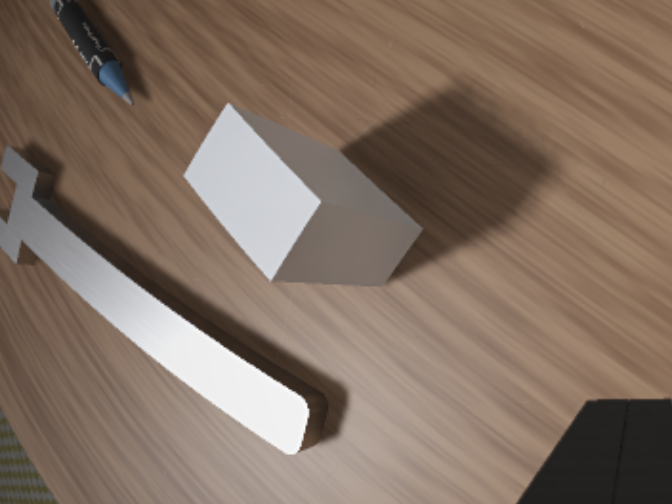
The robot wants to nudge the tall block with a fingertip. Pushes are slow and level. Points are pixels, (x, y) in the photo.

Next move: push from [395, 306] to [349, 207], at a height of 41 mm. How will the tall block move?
It slides, and turns counterclockwise by about 15° (seen from above).

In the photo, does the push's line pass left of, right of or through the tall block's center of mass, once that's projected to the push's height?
Right of it

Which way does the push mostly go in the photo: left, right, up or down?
up
